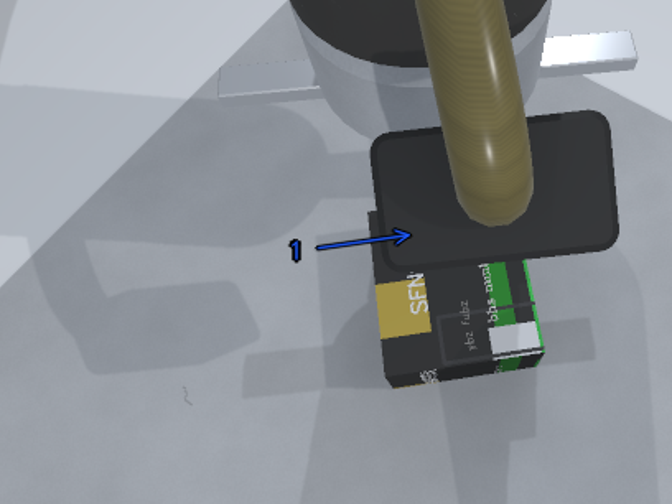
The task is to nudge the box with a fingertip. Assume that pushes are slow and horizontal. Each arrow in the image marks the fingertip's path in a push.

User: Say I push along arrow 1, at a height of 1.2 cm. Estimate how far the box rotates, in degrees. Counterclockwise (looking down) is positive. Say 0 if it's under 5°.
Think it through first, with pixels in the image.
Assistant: The push goes from [317, 248] to [408, 235].
In the image, it goes mostly right.
The center of mass is at [452, 290].
The push's line passes above the center of mass.
Pushing right, above the center of mass, turns it clockwise.
Answer: -18
